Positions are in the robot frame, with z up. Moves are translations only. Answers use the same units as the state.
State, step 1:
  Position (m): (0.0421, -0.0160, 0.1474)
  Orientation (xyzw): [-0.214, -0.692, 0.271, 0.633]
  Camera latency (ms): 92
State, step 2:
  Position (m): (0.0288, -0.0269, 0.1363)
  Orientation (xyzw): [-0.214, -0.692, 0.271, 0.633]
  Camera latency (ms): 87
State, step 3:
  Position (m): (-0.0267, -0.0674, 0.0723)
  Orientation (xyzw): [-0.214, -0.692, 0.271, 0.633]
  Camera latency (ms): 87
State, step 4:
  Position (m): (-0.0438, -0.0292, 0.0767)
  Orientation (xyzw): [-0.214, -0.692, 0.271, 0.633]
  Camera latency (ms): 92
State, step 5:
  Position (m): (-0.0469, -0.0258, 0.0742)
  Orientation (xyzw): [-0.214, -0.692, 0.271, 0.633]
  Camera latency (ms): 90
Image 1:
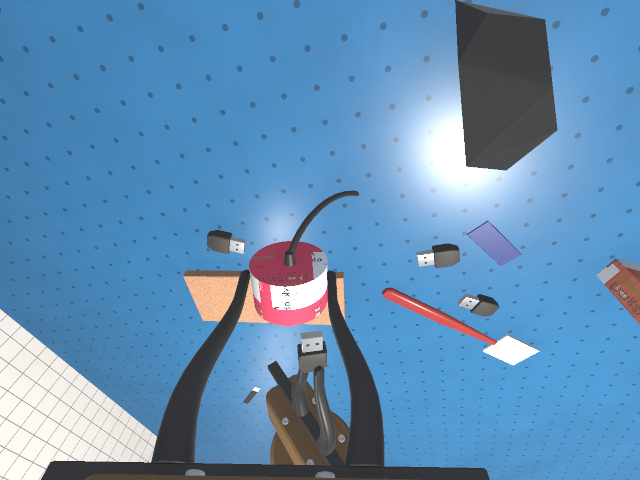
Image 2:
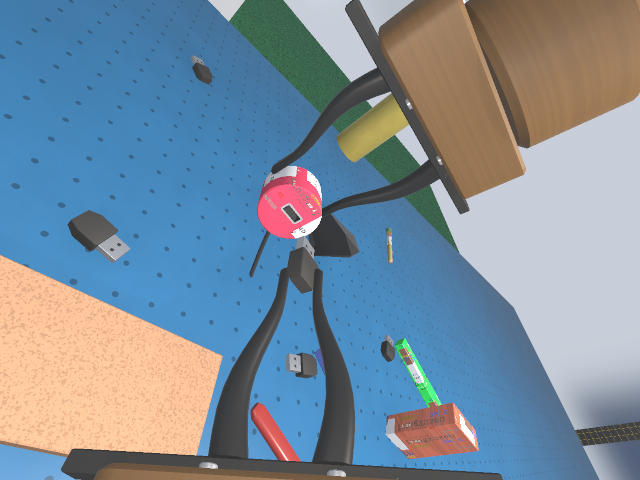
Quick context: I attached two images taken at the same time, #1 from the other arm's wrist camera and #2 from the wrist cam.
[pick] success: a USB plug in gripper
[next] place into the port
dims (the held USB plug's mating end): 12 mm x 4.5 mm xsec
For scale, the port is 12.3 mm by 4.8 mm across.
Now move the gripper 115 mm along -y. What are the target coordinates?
(-0.0469, -0.1408, 0.0742)
